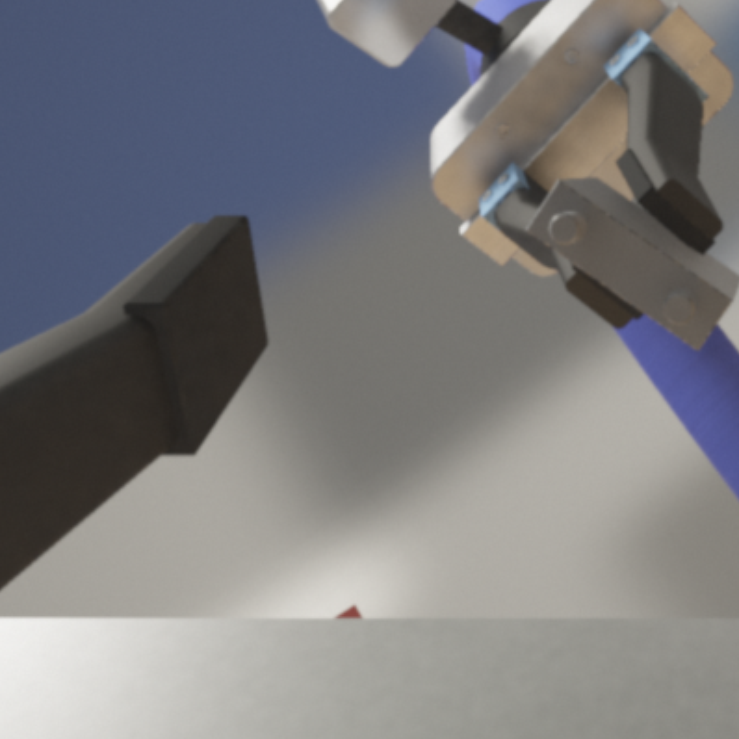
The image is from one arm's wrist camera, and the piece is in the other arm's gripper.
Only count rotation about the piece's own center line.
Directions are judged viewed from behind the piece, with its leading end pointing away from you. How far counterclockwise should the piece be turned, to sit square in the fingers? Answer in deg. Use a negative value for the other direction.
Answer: 10.6
